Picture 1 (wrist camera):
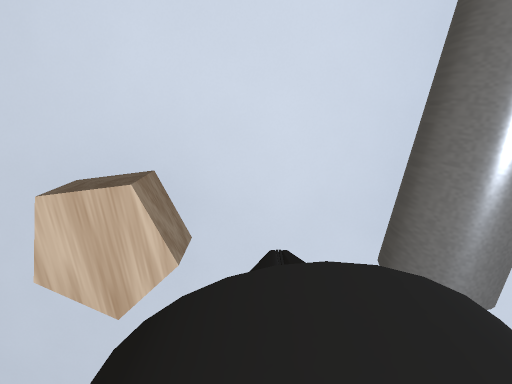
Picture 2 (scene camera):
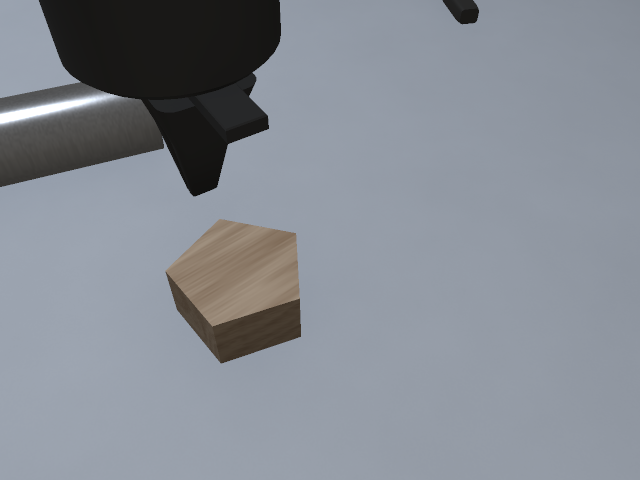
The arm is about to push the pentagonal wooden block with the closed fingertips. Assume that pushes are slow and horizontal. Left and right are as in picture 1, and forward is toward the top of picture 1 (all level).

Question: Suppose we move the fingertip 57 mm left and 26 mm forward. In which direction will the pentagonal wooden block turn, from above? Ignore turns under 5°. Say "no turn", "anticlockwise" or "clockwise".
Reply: anticlockwise

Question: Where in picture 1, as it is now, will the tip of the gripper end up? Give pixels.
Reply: [129, 202]

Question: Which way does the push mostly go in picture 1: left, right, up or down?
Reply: left

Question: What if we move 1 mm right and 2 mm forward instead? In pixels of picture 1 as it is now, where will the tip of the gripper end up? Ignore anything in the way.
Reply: [281, 257]

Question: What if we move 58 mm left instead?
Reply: [134, 263]
